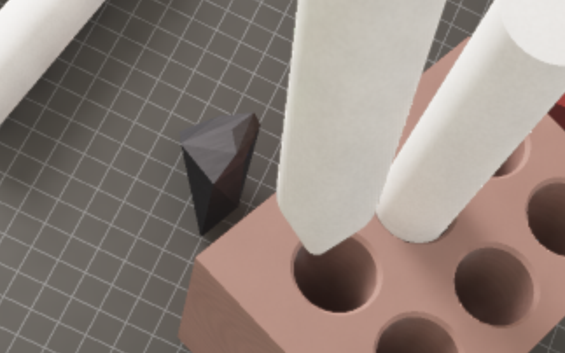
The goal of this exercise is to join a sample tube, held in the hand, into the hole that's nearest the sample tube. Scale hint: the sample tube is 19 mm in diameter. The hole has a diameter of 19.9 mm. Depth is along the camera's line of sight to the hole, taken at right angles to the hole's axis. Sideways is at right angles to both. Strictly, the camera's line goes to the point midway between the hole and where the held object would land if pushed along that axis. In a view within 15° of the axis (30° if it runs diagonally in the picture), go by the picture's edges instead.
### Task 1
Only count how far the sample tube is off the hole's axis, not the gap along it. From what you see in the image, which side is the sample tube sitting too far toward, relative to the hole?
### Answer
The left
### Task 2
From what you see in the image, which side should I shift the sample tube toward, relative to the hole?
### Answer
The right
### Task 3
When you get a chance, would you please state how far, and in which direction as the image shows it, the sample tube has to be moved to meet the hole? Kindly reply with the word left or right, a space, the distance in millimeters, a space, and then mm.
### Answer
right 6.8 mm
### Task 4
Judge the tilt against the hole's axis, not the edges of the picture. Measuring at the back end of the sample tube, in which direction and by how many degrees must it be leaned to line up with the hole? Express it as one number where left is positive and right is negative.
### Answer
-9°
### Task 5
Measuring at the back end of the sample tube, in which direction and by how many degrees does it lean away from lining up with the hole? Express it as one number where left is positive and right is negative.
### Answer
+9°
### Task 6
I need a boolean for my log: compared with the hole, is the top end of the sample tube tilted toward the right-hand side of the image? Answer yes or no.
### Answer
no
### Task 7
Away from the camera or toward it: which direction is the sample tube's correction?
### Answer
Away from the camera.
